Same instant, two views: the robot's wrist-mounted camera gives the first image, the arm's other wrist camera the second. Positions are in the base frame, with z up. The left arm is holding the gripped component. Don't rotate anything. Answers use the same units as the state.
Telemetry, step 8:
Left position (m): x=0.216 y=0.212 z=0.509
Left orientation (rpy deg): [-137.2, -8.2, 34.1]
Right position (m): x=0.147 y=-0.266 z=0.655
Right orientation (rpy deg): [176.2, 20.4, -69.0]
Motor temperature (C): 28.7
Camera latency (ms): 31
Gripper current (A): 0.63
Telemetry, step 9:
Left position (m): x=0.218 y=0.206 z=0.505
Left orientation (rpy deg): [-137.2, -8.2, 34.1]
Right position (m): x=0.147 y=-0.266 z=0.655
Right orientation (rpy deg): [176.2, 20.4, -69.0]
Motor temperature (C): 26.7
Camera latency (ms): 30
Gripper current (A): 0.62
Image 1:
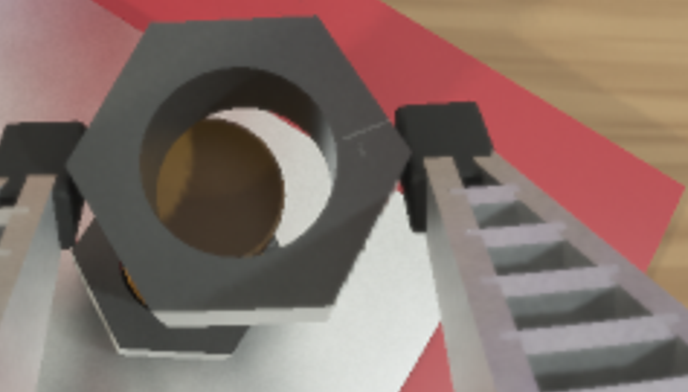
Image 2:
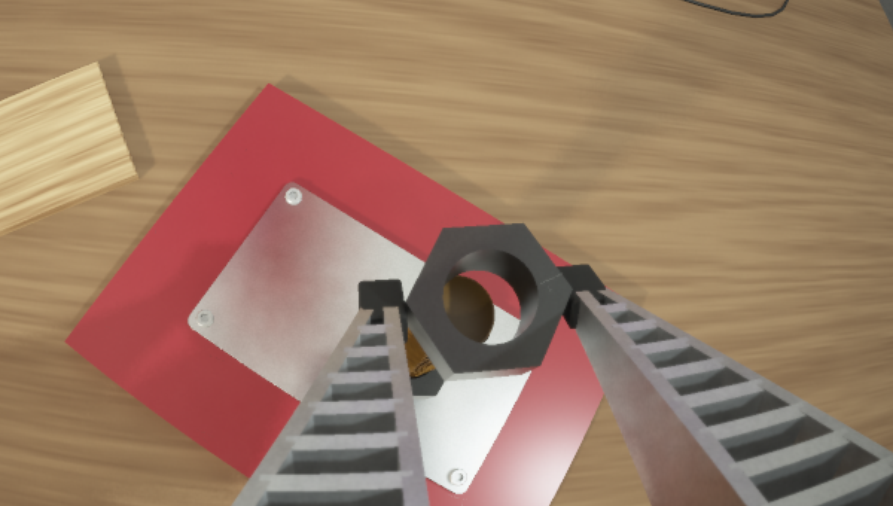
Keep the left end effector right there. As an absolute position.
x=0.218 y=0.206 z=0.505
